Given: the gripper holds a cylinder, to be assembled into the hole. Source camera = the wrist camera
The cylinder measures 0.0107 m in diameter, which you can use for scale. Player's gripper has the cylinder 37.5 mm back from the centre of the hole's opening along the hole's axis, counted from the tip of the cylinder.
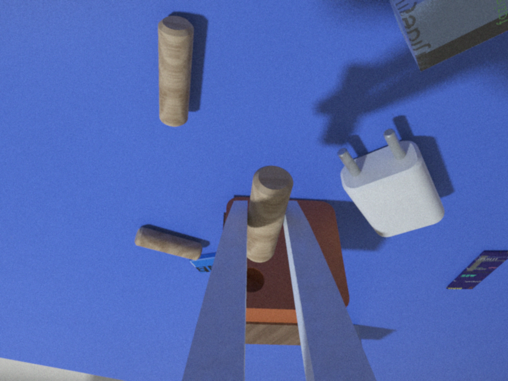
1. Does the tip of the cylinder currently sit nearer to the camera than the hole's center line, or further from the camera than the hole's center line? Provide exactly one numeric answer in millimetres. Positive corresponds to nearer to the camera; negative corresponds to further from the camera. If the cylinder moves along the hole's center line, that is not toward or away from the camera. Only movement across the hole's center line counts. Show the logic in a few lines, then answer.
Leading end at x=258, y=249, hole at x=251, y=279
Gap along the axis ≈ 37.5 mm
Pushed straight in, it lands at x=249, y=293
Its miss has a component of 13.9 px nearer to the camera
Scale that way ≈ 2.22 px/mm
Offset = 13.9 / 2.22 = 6.3 mm
Final answer: 6.3
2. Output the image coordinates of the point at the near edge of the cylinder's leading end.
x=256, y=260
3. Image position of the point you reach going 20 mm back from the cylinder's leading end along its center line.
x=265, y=217
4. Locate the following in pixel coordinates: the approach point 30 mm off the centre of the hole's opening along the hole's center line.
x=258, y=245
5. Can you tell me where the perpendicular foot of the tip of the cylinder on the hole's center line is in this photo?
x=260, y=234
